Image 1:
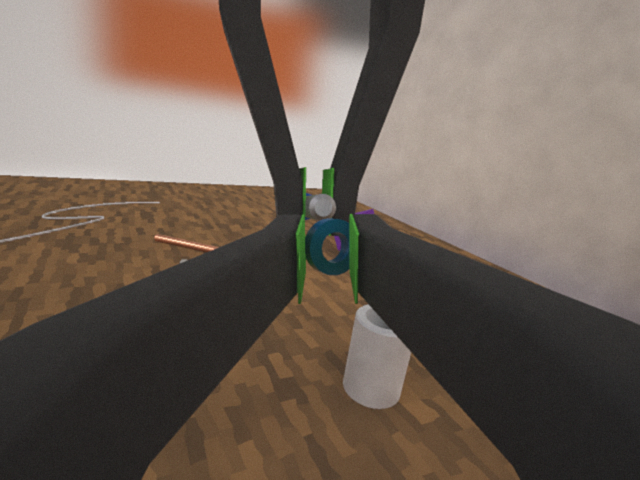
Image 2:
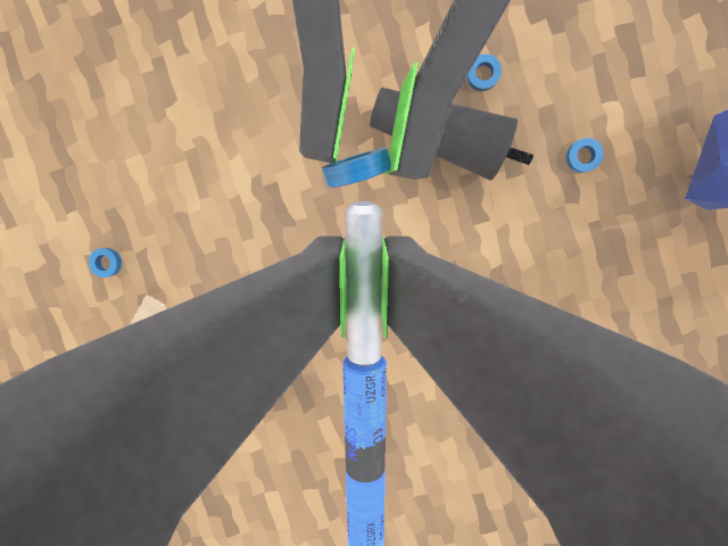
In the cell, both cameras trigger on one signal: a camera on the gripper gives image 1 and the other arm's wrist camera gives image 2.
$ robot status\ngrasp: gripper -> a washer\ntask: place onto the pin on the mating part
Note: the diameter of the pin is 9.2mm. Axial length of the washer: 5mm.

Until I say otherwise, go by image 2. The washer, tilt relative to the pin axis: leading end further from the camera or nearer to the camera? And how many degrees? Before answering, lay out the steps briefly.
If it were straight, the washer would be seen about 83° from end-on
It's seen about 83° from end-on
Its back end leans 83 - 83 = 0°
Final answer: 0 deg

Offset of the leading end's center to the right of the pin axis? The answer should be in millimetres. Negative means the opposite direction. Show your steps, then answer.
Leading end at (359, 177), pin at (363, 203)
Gap along the axis ≈ 4.7 mm
Pushed straight on, it lands at (359, 195)
Its miss has a component of 3.4 px to the left
Scale that way ≈ 3.93 px/mm
Offset = 3.4 / 3.93 = 0.9 mm
Final answer: -0.9

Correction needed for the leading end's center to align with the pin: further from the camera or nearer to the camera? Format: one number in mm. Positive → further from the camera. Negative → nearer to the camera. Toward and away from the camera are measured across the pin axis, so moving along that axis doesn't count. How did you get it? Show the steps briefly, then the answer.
Leading end at (359, 177), pin at (363, 203)
Gap along the axis ≈ 4.7 mm
Pushed straight on, it lands at (359, 195)
Its miss has a component of 8.4 px further from the camera
Scale that way ≈ 0.68 px/mm
Offset = 8.4 / 0.68 = 12.4 mm
Final answer: -12.4

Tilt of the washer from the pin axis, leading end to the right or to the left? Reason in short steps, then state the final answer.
Leading end at (359, 177)
10 mm back along its center line: (348, 139)
If it were straight, that would be at (359, 137)
The difference has a component of 10.7 px to the left
At about 3.9 px/mm, that's 10.7 / 3.9 = 2.7 mm
Its back end leans asin(2.7 / 10) = 16° that way, so its leading end points to the right
Final answer: Right
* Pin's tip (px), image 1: (323, 207)
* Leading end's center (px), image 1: (328, 245)
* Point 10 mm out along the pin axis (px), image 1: (329, 207)
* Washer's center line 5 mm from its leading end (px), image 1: (335, 247)
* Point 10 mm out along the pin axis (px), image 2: (363, 160)
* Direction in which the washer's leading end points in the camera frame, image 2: [0.28, 0.90, 0.33]
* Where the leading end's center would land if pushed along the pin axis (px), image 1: (325, 244)
